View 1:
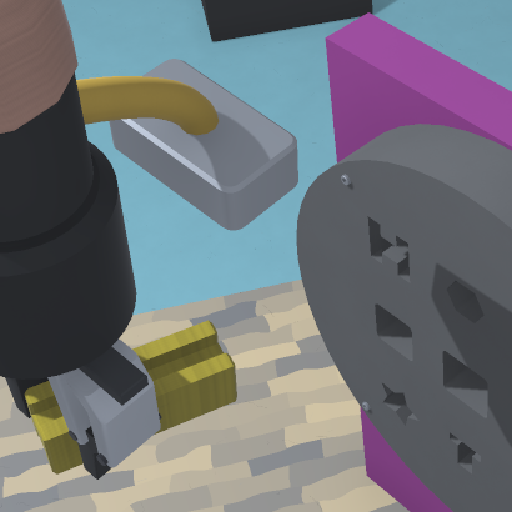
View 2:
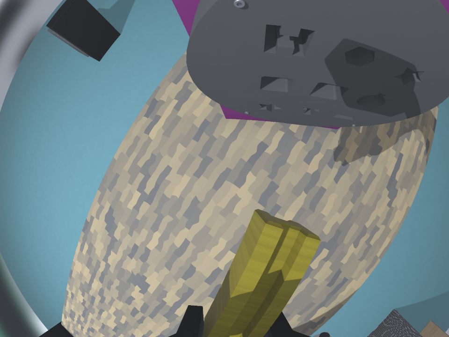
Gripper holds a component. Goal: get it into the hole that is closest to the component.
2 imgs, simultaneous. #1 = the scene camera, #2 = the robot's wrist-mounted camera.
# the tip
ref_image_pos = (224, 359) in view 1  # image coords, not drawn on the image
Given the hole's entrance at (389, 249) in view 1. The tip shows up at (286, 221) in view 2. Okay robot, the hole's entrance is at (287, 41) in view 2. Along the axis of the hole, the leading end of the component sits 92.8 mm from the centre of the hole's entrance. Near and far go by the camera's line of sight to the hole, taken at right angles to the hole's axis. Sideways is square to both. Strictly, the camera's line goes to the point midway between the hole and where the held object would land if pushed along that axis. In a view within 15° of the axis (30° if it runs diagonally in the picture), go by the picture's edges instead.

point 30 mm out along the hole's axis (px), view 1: (339, 285)
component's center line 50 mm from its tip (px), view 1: (104, 407)
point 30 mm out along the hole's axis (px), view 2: (290, 87)
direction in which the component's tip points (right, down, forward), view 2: [0.36, -0.93, 0.02]
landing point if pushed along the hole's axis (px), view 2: (289, 35)
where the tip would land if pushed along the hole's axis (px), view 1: (388, 241)

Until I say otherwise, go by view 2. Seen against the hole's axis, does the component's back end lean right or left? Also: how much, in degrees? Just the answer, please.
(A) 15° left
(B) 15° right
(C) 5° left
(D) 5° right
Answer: A

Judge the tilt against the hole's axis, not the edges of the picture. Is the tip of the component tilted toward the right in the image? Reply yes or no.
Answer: yes

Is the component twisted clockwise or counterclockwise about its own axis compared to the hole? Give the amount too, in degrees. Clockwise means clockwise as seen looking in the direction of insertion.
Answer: clockwise, 7°

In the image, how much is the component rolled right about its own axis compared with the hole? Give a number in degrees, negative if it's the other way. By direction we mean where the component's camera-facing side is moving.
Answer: 7

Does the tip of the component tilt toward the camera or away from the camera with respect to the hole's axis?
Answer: away

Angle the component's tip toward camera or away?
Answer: toward

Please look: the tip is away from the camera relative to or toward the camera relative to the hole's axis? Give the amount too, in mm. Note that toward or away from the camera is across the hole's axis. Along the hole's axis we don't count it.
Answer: toward, 5 mm

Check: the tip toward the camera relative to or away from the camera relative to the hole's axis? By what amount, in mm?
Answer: toward, 5 mm
